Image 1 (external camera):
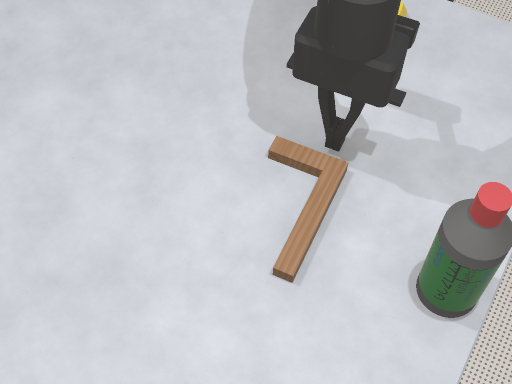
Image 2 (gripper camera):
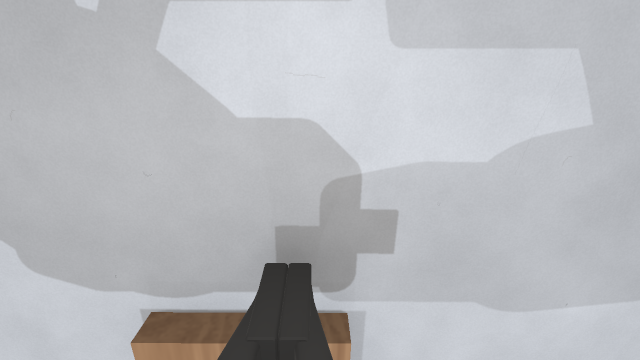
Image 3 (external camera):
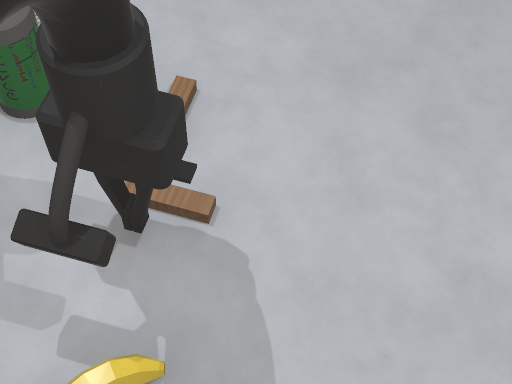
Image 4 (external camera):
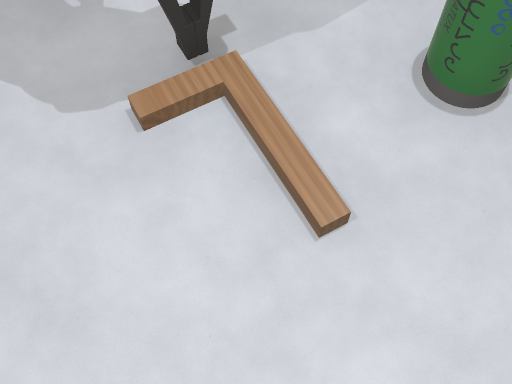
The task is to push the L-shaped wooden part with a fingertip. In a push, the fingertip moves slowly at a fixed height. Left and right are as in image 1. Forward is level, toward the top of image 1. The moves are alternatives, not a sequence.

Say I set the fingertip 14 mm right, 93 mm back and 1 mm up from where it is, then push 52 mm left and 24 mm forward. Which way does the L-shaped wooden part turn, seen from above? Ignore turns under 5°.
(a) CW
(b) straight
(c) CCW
b

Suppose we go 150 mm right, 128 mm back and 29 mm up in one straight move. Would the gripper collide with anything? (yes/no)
no

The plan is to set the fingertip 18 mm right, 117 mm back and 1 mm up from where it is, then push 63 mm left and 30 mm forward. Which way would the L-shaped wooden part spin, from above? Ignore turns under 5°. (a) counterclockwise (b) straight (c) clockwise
c

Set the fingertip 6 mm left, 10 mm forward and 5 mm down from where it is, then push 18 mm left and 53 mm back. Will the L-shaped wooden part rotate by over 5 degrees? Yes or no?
No

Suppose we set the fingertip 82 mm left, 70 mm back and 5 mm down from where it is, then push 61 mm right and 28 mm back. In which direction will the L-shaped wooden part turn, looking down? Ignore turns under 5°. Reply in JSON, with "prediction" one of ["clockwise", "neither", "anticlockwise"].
{"prediction": "anticlockwise"}

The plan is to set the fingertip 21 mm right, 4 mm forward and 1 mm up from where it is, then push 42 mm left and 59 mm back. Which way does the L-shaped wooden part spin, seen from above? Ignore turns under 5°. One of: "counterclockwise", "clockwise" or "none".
none
